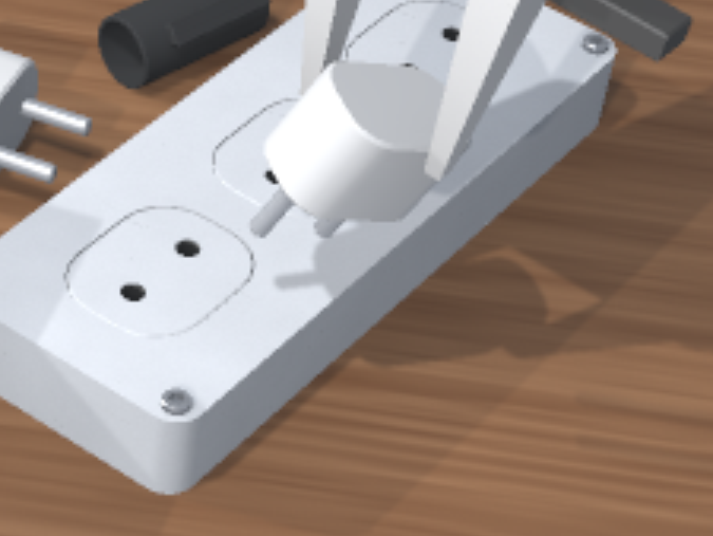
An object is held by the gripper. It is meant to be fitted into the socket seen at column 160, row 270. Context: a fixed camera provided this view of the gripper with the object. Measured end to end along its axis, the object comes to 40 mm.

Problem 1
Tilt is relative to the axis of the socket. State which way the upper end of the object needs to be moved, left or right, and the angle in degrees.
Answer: Left, 27 degrees
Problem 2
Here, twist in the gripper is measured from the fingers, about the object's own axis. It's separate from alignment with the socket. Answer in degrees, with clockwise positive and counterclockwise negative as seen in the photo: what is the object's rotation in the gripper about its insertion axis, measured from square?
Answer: +20°
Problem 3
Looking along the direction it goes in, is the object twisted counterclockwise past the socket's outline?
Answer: No.
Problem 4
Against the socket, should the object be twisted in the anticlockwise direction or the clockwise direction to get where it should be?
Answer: anticlockwise
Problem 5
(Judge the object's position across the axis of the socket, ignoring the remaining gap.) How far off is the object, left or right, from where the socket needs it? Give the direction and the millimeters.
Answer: 26.0 mm right
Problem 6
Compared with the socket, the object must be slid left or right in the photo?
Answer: Left
